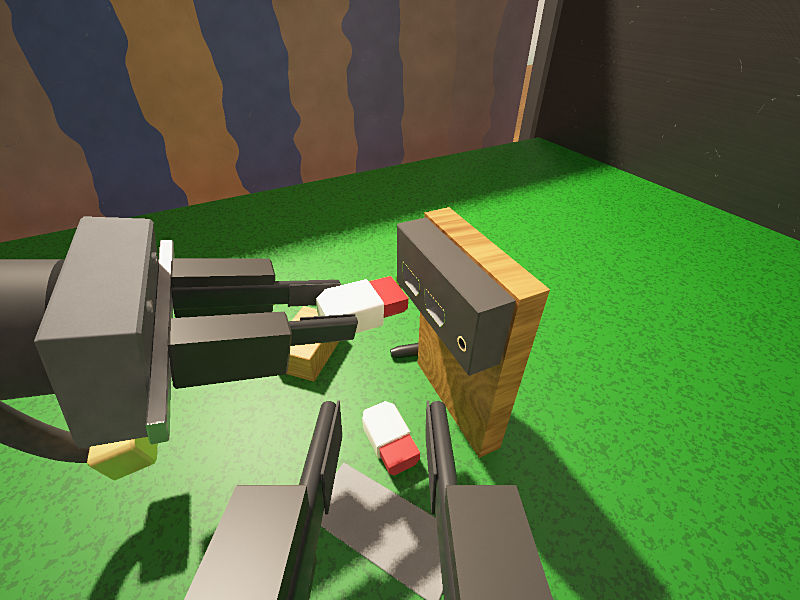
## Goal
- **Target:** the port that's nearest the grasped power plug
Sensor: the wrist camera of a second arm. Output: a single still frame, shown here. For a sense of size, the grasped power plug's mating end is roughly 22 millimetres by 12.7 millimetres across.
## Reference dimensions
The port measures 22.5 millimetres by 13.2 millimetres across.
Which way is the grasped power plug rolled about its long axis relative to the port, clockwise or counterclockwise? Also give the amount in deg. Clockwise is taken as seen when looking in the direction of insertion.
Clockwise, 2°
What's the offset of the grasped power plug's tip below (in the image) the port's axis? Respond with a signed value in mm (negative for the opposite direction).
6.9
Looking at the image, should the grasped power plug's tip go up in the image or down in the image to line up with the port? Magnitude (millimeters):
Up, 6.9 mm
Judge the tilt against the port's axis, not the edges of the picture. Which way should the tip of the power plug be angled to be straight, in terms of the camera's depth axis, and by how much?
Toward the camera, 4°
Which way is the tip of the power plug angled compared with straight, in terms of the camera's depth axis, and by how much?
Away from the camera, 4°
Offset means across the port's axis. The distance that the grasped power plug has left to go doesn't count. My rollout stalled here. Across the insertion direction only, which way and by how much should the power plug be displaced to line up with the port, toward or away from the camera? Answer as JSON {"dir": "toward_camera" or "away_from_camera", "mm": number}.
{"dir": "away_from_camera", "mm": 7.0}
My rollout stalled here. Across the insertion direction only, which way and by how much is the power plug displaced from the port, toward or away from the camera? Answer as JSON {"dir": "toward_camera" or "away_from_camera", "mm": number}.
{"dir": "toward_camera", "mm": 7.0}
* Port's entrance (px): [410, 280]
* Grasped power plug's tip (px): [399, 295]
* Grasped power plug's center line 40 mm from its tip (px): [332, 313]
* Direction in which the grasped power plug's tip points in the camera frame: [0.89, -0.25, 0.39]
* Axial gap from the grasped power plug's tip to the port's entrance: 12.1 mm
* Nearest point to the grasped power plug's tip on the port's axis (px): [392, 285]
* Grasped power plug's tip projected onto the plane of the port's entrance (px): [417, 290]
